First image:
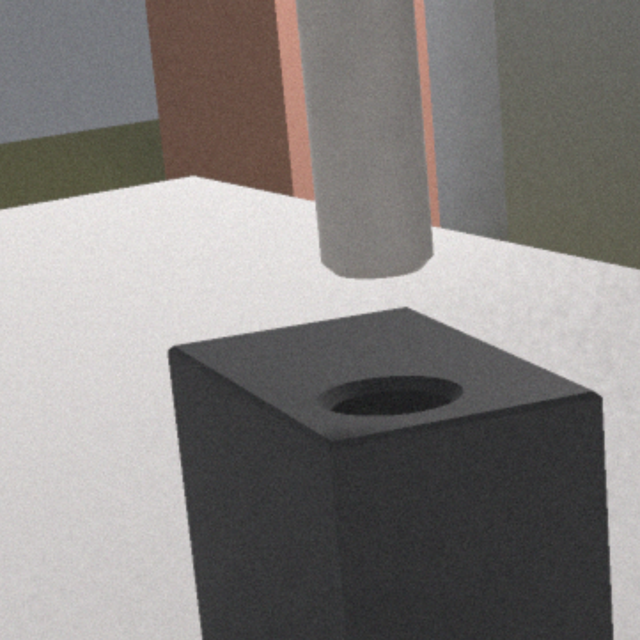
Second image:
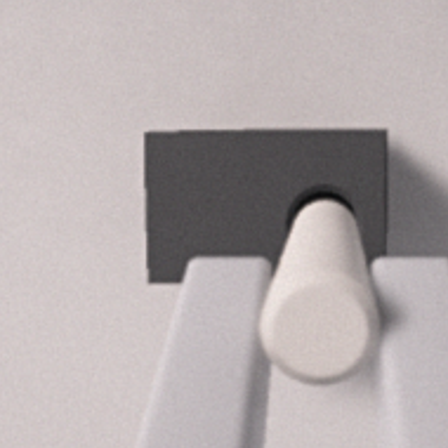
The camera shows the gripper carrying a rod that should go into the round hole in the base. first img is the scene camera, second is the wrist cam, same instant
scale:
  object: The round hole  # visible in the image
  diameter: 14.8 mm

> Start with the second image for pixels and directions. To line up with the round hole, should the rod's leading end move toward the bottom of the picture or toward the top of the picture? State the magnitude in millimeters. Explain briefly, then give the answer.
Tip at (325, 231), round hole at (324, 223)
Gap along the axis ≈ 15.6 mm
Pushed straight in, it lands at (325, 223)
Its miss has a component of 0.9 px toward the bottom of the picture
Scale that way ≈ 4.33 px/mm
Offset = 0.9 / 4.33 = 0.2 mm
Final answer: 0.2 mm up
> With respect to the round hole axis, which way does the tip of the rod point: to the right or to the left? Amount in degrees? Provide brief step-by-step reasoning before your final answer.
Tip at (325, 231)
50 mm back along its center line: (323, 269)
If it were straight, that would be at (326, 268)
The difference has a component of 3.5 px to the left
At about 6.32 px/mm, that's 3.5 / 6.32 = 0.6 mm
Its back end leans asin(0.6 / 50) = 1° that way, so its tip points to the right
Final answer: 1° right
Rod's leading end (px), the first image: (378, 269)
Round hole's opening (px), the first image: (390, 395)
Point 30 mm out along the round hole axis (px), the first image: (369, 147)
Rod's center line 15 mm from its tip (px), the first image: (367, 142)
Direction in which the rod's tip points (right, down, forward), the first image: [0.05, 0.93, 0.37]
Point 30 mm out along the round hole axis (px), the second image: (325, 239)
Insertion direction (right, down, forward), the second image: [0.00, -0.17, 0.99]
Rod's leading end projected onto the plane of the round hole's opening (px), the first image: (389, 395)
